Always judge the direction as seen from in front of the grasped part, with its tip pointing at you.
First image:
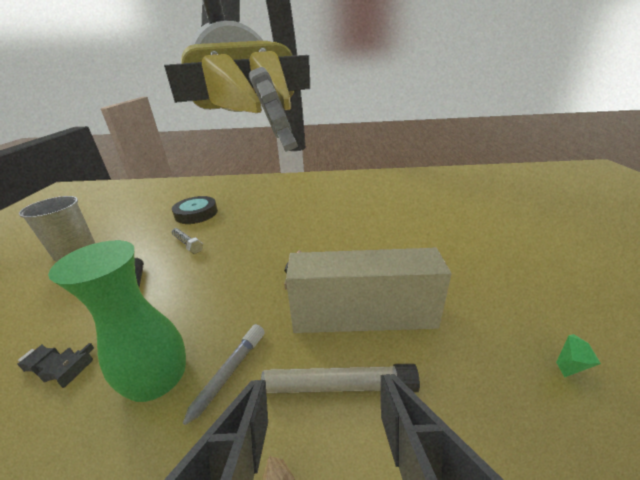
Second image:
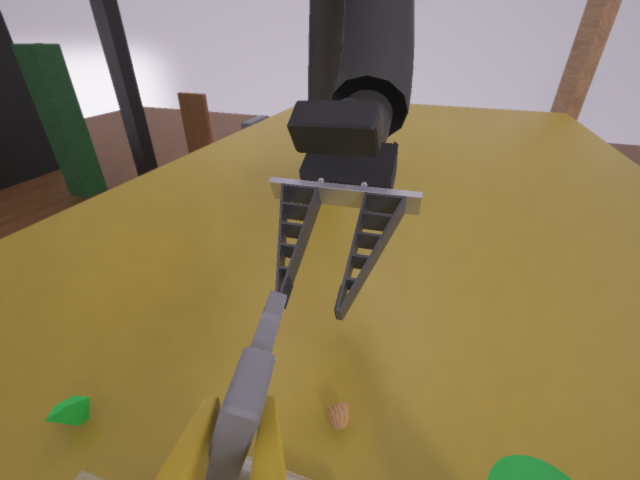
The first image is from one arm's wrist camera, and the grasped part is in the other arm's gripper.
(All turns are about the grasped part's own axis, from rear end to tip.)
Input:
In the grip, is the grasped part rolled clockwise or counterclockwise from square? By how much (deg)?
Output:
17 degrees counterclockwise
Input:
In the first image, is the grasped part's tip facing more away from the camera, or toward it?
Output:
toward
